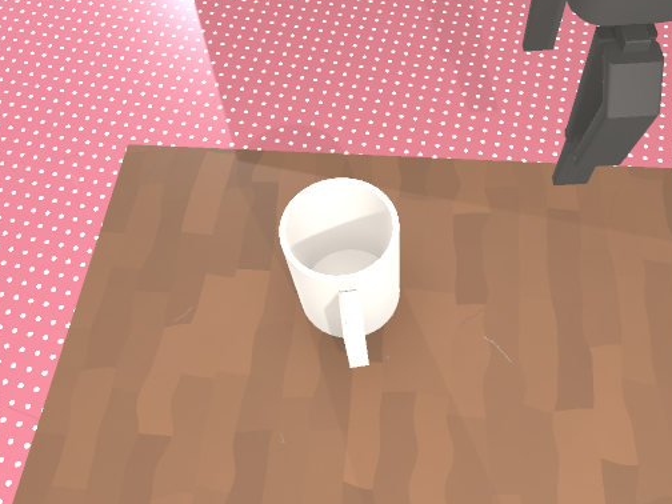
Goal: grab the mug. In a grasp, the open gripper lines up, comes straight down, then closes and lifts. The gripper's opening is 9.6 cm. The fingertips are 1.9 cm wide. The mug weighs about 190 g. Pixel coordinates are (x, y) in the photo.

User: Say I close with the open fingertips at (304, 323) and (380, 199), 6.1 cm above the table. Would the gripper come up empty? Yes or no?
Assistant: No
